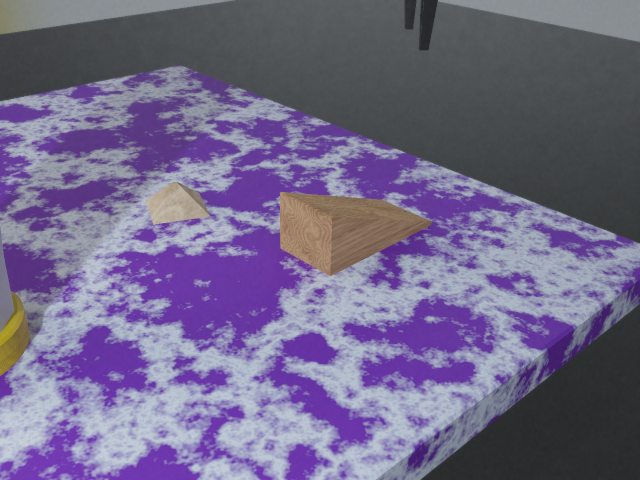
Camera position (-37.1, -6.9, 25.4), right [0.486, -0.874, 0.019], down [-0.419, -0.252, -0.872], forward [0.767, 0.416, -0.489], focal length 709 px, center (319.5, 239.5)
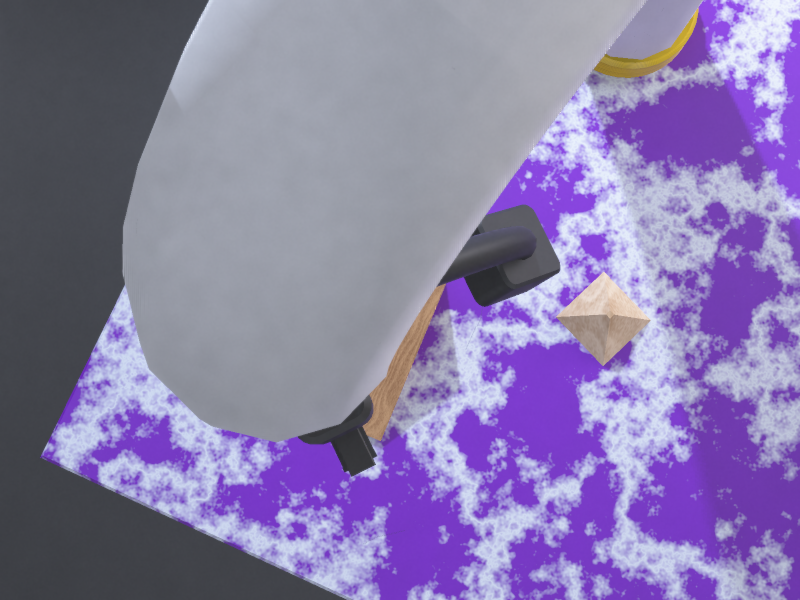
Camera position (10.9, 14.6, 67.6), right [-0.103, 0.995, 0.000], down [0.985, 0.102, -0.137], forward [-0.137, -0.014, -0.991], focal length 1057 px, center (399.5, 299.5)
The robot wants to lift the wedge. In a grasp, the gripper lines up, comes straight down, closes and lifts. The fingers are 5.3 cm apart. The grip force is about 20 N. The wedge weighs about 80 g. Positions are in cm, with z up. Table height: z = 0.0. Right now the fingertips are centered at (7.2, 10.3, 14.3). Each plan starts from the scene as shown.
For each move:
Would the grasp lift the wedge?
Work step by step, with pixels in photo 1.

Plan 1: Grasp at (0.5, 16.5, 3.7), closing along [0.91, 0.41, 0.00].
Open fingertips: (276, 218) and (287, 184)
Their height above the table: 3.7 cm
Way in: clear.
The fingers overlap it by 0.7 cm from their tips.
They meet a corner or a slope.
That's too steep for friction to hold.
Answer: No.

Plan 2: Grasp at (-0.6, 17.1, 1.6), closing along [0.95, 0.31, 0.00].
Open fingertips: (256, 250) and (276, 214)
Their height above the table: 1.6 cm
Way in: clear.
Between the pads: nothing. They close 0.5 cm to the side of it.
Answer: No.
